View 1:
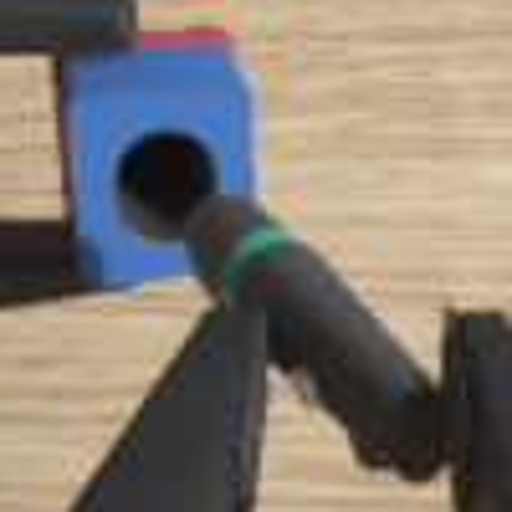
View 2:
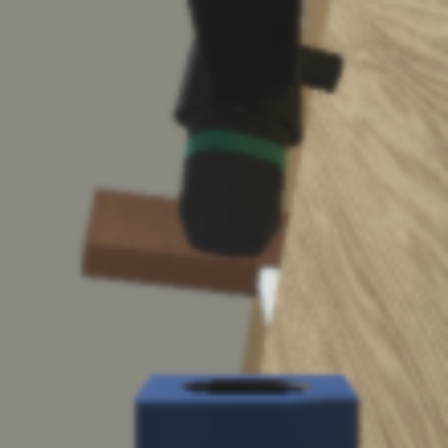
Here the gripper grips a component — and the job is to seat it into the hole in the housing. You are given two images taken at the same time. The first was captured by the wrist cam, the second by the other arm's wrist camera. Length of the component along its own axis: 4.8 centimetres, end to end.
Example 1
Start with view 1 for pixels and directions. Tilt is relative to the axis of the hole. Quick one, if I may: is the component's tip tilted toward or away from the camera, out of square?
Toward
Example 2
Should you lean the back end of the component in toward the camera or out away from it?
toward
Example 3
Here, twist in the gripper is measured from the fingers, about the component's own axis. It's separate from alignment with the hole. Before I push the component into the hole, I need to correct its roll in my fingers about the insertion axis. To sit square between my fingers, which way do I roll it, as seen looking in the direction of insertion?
Clockwise
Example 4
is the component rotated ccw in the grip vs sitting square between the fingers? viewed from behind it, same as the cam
yes
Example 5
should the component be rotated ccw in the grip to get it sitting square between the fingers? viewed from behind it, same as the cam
no
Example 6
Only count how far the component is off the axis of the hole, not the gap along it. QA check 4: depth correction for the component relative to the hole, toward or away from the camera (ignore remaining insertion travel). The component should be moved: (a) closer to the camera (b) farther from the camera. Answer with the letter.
b
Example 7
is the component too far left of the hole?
no
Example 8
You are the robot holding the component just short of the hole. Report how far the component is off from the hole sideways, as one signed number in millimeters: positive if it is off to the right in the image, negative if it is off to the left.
+5 mm
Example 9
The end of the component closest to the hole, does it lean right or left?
It leans left.
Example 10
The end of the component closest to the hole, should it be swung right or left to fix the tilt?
It should be swung right.
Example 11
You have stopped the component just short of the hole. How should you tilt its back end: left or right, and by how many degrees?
Left, 18°
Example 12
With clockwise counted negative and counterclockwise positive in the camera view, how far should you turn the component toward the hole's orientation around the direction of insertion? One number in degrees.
-17°
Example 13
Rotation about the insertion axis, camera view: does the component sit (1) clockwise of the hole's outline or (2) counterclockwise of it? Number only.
2
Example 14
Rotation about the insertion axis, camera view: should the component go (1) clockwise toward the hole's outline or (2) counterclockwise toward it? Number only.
1
